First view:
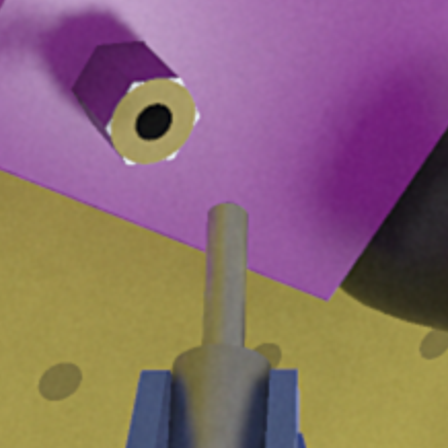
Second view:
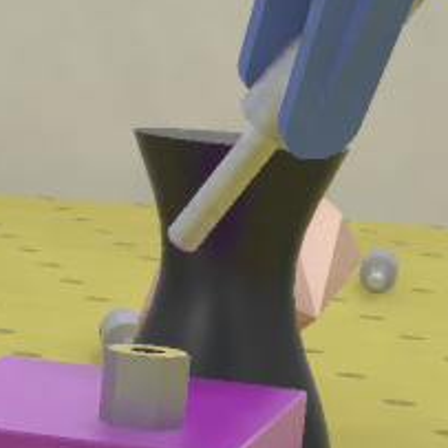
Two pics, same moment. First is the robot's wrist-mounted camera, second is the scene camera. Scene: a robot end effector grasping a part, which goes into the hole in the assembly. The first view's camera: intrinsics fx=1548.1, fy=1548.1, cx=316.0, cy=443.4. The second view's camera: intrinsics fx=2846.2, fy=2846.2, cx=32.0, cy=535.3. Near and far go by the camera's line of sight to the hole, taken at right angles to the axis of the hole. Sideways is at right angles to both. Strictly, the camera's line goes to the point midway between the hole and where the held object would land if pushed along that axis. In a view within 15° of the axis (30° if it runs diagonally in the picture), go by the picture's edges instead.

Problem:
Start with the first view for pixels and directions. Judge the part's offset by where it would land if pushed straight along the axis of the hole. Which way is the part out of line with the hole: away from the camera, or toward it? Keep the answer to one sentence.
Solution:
It is out of line away from the camera.

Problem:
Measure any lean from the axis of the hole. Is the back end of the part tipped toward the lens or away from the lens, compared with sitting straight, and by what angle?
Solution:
Away from the lens, 2°

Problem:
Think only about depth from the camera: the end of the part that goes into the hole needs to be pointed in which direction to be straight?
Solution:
Away from the camera

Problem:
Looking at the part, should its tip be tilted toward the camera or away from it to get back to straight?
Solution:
away

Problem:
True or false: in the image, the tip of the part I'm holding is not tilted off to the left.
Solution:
True

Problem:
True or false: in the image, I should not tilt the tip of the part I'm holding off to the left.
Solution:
False
